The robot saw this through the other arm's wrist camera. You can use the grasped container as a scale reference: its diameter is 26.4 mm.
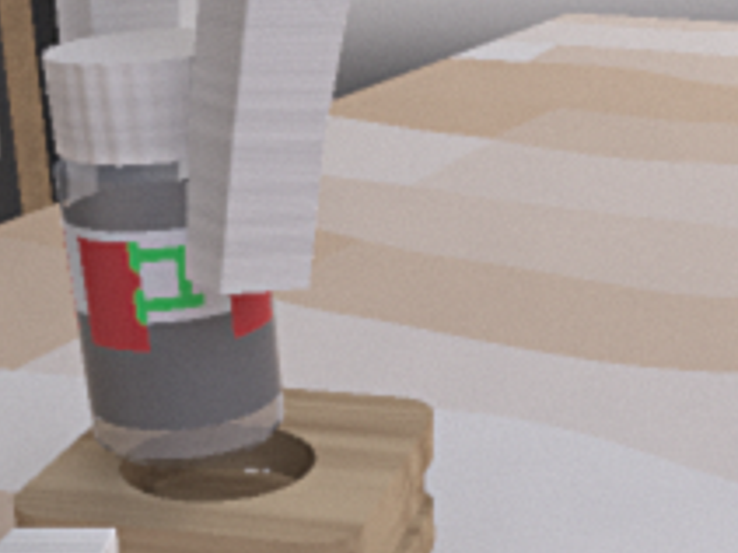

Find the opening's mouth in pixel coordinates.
(218, 461)

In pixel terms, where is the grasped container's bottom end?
(191, 434)

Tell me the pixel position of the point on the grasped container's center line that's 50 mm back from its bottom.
(146, 66)

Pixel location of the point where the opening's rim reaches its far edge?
(214, 424)

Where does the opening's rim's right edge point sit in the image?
(315, 454)

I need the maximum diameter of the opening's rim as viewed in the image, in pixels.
197 px

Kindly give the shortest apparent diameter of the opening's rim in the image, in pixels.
77 px

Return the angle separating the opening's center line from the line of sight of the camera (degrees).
67°

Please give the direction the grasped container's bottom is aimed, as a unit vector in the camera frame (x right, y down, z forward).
[0.06, 0.89, 0.44]

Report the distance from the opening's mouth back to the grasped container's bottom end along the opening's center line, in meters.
0.004 m

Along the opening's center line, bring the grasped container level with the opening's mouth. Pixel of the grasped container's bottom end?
(192, 460)

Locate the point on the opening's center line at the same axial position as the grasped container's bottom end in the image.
(216, 435)

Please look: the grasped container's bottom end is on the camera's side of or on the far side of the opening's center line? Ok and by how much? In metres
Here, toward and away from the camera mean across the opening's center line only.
far side, 0.001 m

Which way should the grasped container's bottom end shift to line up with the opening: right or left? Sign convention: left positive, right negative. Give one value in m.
-0.003

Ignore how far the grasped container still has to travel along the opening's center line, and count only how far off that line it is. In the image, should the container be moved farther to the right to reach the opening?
Yes

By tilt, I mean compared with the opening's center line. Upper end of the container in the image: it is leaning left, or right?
left

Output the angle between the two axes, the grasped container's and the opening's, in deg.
2°
